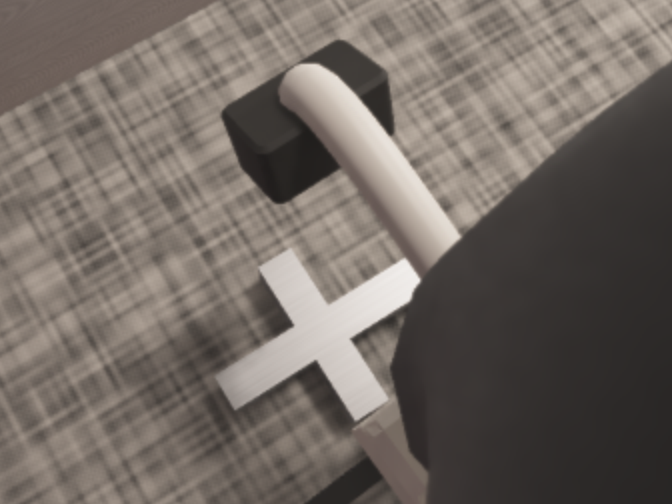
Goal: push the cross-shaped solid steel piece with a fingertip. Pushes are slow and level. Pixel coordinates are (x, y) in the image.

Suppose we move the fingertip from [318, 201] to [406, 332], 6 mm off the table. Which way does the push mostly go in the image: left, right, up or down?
down

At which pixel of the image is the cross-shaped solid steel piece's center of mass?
[320, 336]

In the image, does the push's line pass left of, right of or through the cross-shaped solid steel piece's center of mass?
Right of it

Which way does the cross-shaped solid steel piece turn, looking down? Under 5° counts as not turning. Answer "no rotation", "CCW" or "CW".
CW
